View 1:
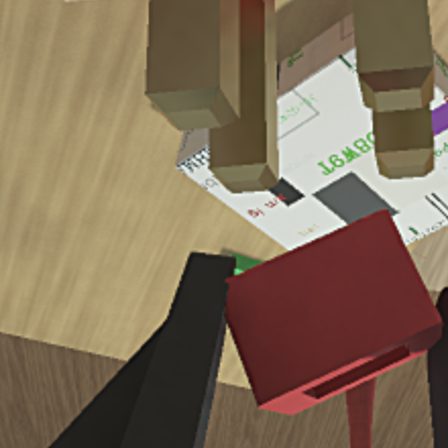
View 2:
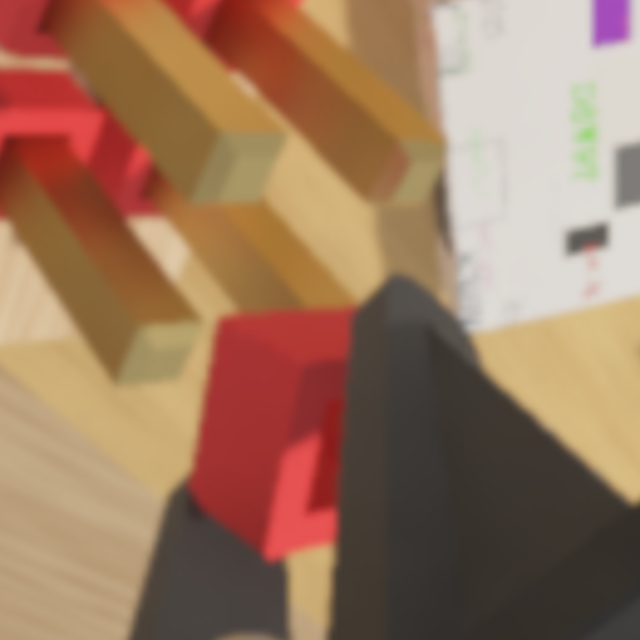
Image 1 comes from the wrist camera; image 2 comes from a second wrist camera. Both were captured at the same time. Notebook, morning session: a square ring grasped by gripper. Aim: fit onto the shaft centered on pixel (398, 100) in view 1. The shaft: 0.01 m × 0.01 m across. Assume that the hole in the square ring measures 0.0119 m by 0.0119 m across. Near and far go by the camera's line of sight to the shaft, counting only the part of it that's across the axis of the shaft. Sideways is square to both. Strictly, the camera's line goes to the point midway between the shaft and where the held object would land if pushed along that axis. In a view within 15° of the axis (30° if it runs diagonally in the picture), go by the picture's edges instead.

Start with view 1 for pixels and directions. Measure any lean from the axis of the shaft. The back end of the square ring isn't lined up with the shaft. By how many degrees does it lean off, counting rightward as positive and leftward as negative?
+20.3°
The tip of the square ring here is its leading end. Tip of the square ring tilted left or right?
Left
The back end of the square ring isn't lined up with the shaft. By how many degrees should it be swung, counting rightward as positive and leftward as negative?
-20.3°
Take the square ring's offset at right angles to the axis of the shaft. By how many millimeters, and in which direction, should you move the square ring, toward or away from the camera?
5.9 mm away from the camera
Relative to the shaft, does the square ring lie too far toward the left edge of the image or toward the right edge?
It lies too far toward the left edge.
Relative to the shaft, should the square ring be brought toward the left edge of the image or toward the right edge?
It should be brought toward the right edge.
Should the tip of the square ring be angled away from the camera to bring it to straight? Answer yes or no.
no
